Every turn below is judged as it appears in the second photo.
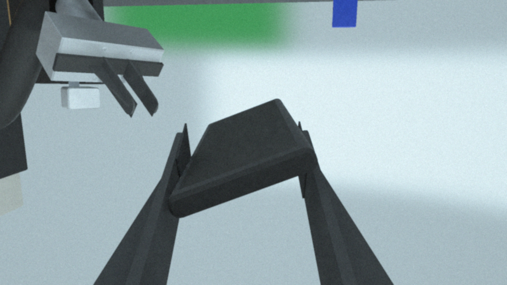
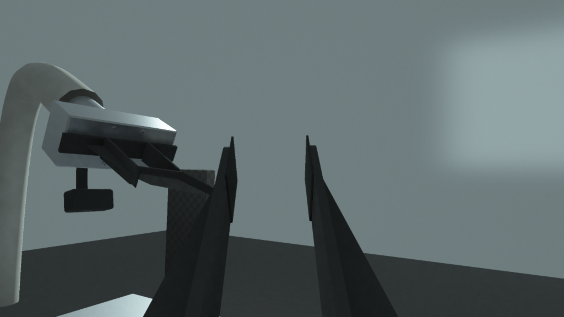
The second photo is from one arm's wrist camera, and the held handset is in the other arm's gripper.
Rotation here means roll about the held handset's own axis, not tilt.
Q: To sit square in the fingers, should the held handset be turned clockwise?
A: No
